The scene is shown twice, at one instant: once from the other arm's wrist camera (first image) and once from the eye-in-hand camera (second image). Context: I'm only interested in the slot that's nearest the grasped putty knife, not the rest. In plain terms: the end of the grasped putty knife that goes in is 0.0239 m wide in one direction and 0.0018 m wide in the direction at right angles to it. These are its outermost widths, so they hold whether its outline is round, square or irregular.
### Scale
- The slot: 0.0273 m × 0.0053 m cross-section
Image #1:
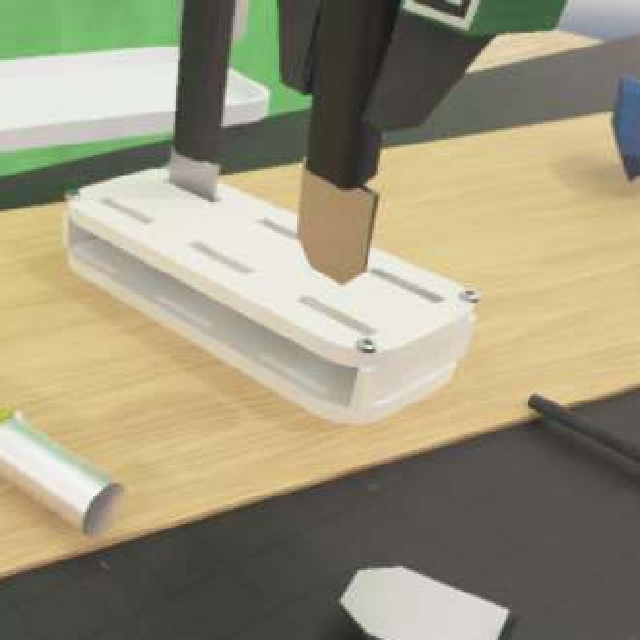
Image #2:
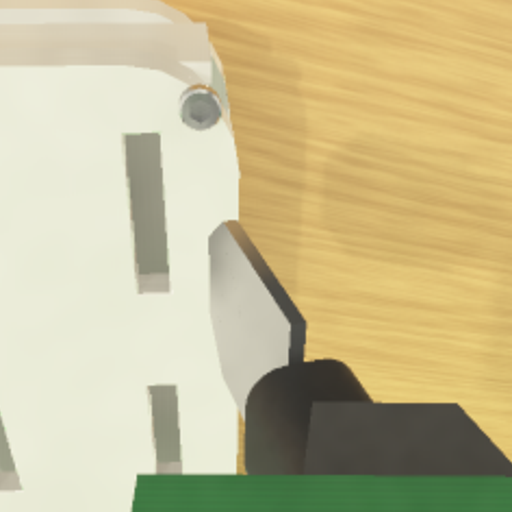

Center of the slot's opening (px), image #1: (335, 314)
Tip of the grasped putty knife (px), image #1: (327, 275)
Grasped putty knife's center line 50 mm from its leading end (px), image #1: (348, 108)
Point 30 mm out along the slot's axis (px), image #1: (356, 217)
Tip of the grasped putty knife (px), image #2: (212, 274)
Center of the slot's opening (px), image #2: (148, 220)
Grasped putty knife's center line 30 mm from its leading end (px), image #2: (286, 403)
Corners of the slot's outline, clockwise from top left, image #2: (121, 134), (159, 134), (170, 293), (138, 294)
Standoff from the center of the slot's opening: 15.4 mm
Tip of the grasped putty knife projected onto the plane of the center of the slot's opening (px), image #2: (206, 214)
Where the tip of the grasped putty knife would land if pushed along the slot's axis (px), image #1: (317, 324)

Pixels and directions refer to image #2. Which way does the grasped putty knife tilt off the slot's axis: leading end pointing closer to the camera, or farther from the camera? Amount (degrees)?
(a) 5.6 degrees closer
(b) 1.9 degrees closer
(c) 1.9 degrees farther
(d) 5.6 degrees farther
d

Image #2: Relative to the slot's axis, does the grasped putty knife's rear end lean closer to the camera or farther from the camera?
Closer

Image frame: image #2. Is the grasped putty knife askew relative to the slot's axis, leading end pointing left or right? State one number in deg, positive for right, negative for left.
-13.2

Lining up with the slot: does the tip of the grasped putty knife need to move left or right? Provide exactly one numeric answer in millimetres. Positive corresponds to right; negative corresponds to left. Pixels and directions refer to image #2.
-8.8

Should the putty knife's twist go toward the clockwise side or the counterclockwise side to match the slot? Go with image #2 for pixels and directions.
counterclockwise

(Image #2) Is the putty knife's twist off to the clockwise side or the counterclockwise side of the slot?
clockwise

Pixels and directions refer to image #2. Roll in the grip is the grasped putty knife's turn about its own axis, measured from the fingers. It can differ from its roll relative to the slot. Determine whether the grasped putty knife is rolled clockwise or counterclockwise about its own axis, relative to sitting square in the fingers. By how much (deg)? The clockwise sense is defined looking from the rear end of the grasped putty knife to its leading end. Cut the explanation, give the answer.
Clockwise, 1.6 degrees

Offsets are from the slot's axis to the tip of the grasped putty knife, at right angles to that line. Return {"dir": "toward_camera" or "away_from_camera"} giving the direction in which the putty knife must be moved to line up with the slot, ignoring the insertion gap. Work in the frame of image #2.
{"dir": "away_from_camera"}

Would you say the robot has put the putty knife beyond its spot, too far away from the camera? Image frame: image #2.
No
